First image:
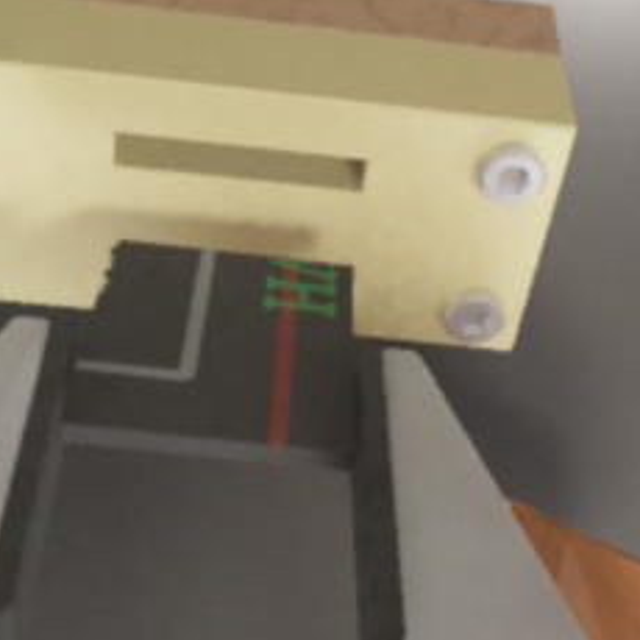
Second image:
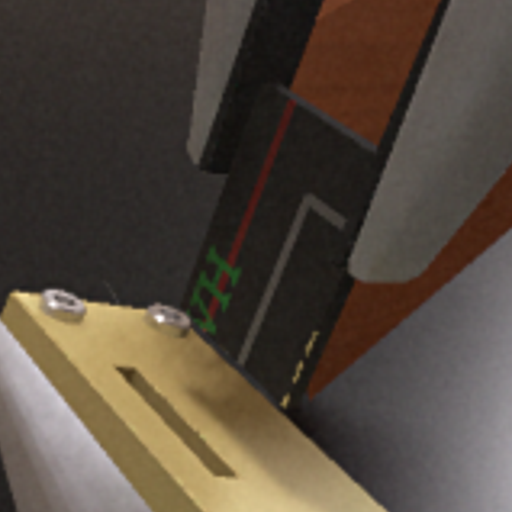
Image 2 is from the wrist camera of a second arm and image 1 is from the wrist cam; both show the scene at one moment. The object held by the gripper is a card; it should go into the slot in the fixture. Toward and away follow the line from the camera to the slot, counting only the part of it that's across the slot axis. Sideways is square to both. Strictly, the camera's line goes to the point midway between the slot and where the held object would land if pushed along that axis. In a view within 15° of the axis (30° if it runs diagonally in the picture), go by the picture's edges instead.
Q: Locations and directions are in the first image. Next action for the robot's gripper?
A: Tilt the card's rear end 2° right and 9° to the far side, pivoting on its leading end. Shift the card 5 mm to the near side. Then slide it straight in.
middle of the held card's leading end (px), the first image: (233,260)
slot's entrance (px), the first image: (239,163)
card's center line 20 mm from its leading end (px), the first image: (217,368)
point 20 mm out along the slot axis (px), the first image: (230,285)
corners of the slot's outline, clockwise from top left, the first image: (113,132), (367,160), (361,193), (112,166)
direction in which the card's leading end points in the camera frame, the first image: [0.02, -0.59, 0.80]
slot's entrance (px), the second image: (173,418)
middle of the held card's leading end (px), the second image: (235,354)
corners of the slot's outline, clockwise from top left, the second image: (112,365), (137,367), (241,477), (214,475)
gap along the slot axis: 10 mm
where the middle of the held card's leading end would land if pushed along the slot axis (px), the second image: (201,420)
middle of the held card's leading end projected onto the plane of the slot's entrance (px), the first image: (238,201)
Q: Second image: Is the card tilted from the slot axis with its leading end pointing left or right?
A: right
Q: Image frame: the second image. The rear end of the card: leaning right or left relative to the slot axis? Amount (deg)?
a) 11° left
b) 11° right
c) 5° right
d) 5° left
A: d
